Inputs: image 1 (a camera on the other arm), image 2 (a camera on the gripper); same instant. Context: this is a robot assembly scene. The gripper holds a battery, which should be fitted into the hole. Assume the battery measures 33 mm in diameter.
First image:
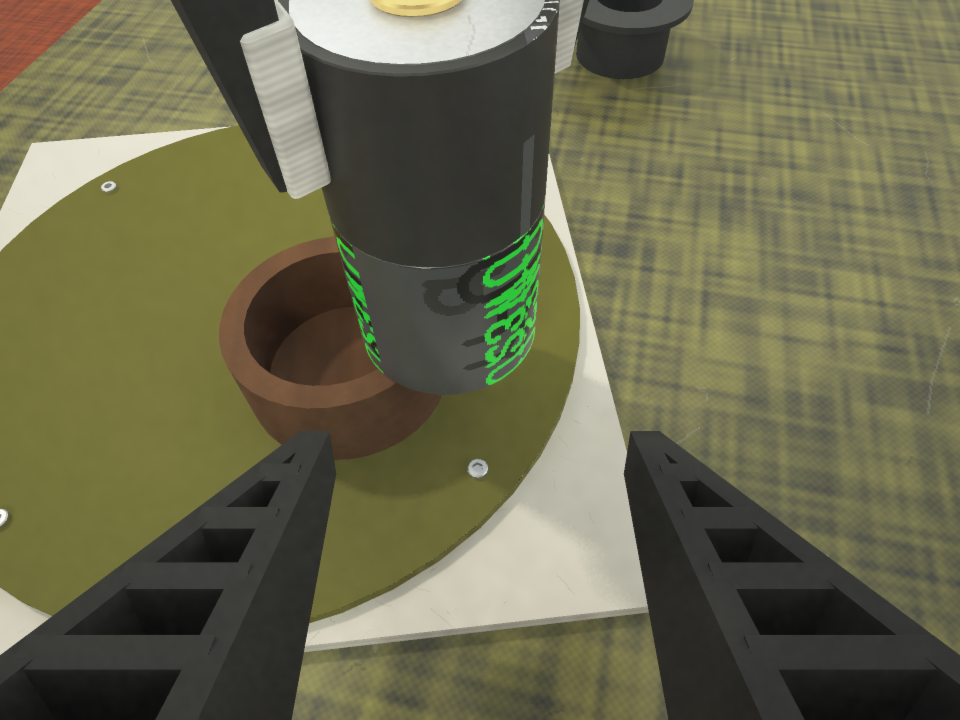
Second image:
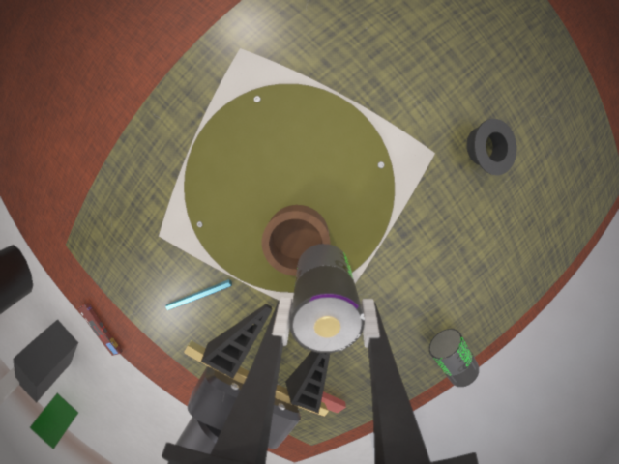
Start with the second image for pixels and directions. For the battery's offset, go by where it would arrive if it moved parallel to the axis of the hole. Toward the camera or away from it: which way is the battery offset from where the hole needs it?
Away

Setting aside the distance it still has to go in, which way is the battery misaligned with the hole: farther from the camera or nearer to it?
Farther

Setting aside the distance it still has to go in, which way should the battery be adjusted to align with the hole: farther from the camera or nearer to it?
Nearer

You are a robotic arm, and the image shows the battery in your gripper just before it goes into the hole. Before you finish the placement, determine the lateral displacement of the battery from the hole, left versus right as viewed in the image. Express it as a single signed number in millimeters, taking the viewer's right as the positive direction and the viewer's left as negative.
+18.1 mm
